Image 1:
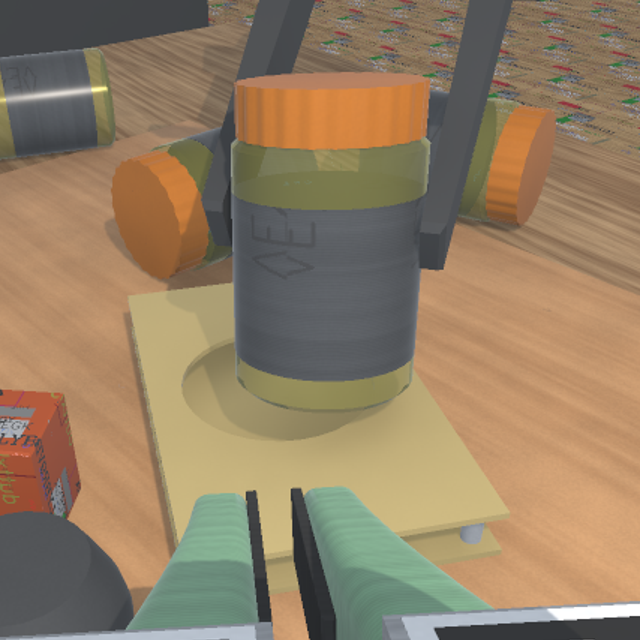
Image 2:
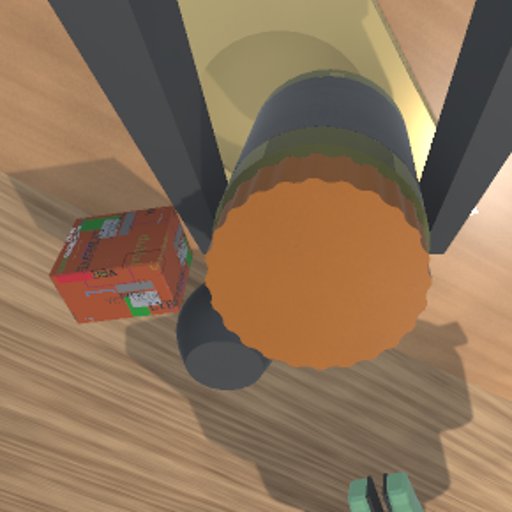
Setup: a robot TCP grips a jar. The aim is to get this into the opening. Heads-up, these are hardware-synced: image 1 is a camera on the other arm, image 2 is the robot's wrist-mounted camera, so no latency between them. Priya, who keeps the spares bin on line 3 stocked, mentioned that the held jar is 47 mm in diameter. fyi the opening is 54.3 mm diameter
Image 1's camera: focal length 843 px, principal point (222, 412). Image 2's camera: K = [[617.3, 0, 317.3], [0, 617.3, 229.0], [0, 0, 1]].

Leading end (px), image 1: (323, 378)
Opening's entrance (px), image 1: (277, 381)
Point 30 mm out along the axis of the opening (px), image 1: (277, 287)
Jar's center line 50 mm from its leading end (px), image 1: (328, 189)
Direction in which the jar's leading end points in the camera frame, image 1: [0.03, 0.90, 0.44]
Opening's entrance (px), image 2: (282, 117)
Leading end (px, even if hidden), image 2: (329, 145)
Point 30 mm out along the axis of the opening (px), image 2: (278, 172)
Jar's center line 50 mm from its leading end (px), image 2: (322, 222)
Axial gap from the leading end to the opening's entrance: 7.3 mm
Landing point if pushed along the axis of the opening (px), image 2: (329, 132)
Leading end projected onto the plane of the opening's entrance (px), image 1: (322, 400)
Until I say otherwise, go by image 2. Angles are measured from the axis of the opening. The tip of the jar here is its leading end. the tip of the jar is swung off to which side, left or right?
right
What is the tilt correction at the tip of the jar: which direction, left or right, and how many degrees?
Left, 3.3°
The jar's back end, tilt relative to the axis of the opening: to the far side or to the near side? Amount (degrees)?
Near side, 10.4°
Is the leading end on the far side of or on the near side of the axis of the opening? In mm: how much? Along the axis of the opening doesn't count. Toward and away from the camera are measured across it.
Far side, 5.0 mm
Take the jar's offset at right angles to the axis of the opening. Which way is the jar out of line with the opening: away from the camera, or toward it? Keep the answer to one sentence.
It is out of line away from the camera.
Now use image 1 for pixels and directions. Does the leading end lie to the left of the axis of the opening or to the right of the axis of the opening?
Right
